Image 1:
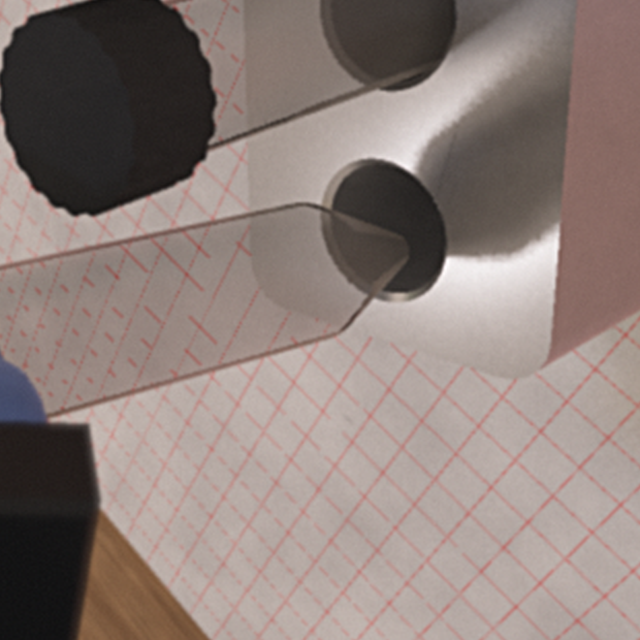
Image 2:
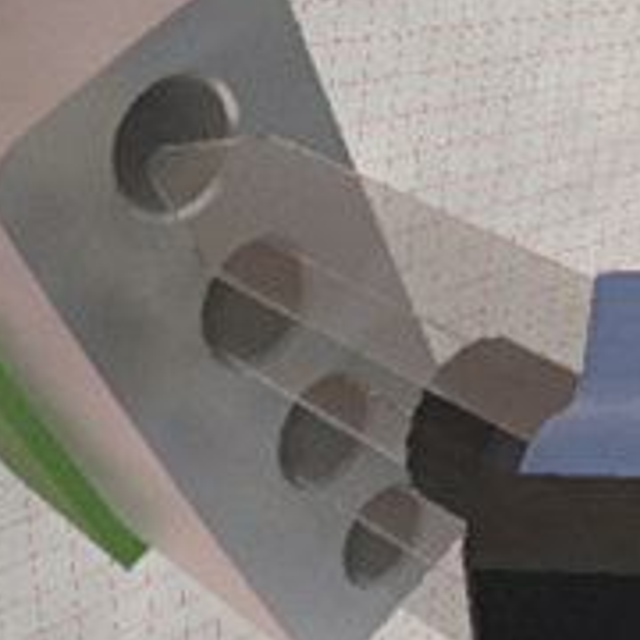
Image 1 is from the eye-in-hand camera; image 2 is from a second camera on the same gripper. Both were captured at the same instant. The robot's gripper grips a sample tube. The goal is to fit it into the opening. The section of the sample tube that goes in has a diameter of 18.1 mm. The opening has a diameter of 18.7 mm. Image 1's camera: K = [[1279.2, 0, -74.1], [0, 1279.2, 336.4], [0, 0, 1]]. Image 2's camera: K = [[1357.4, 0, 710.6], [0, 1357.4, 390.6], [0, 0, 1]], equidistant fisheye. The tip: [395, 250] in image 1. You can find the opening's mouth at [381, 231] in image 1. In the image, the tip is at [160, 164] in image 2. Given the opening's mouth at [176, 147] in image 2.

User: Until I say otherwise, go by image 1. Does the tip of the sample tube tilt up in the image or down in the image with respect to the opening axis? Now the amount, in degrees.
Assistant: down, 8°
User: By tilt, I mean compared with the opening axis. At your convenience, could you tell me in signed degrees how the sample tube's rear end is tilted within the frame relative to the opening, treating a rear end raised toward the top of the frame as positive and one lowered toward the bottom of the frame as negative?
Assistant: +8°
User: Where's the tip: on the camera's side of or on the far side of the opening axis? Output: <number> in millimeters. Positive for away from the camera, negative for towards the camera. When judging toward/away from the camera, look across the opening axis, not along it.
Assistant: -2.7
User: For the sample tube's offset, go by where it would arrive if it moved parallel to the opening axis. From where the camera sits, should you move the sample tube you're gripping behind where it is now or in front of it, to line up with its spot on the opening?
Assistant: Behind
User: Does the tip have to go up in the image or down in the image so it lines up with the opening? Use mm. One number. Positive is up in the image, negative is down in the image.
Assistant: +3.1
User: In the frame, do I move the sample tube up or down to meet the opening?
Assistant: up
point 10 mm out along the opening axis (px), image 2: [221, 168]
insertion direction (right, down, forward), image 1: [0.81, -0.33, 0.48]
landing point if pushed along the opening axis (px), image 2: [151, 159]
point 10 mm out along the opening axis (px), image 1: [333, 253]
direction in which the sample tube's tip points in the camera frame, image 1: [0.86, -0.20, 0.47]
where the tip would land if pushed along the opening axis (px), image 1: [405, 245]
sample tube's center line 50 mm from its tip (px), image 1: [101, 323]
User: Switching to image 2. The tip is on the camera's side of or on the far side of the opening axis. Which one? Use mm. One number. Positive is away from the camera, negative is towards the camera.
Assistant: -3.0
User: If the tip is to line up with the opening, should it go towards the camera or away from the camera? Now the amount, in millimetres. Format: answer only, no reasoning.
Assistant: away, 3.0 mm
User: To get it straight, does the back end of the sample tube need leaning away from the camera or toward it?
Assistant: Toward the camera
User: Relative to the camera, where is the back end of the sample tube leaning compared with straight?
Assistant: Away from the camera
